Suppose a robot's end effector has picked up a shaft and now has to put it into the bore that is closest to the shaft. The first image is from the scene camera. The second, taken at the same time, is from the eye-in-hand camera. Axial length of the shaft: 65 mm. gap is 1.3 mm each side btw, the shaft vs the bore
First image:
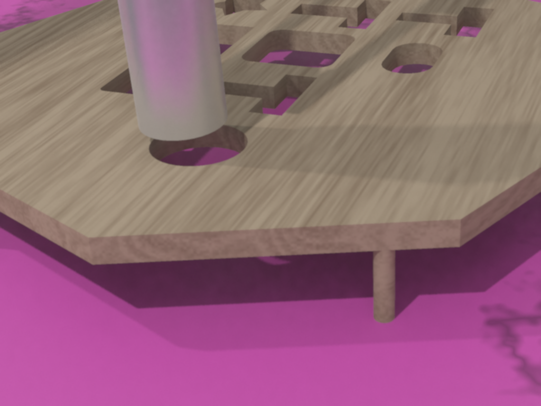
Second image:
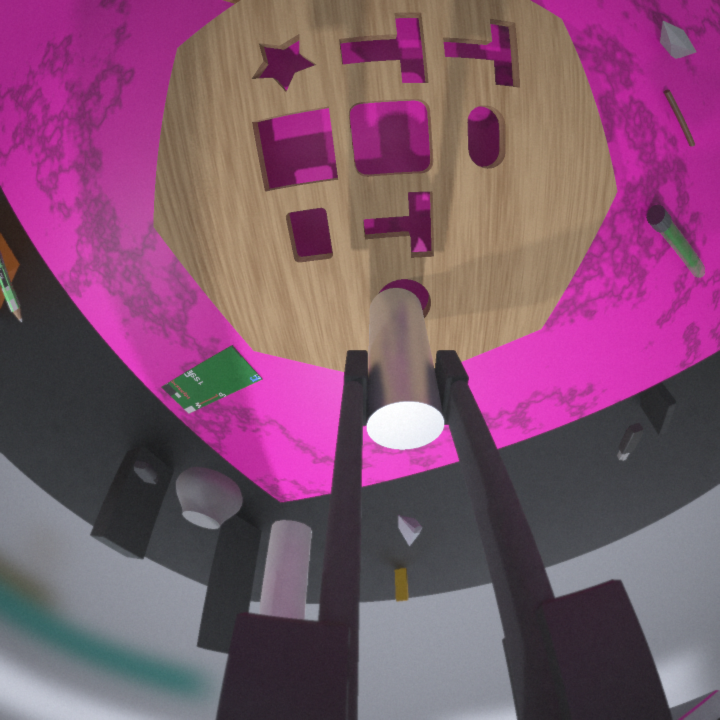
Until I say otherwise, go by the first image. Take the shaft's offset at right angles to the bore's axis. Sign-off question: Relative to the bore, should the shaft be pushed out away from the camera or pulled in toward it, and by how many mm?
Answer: In toward the camera, 2 mm
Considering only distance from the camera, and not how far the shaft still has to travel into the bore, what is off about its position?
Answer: It is too far from the camera
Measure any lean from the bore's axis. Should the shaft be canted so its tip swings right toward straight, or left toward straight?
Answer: Left
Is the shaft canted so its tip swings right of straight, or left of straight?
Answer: Right
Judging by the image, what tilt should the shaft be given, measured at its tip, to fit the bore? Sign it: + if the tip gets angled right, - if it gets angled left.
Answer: -2°
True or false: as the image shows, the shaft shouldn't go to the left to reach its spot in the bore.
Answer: True
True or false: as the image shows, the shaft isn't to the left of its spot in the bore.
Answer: False
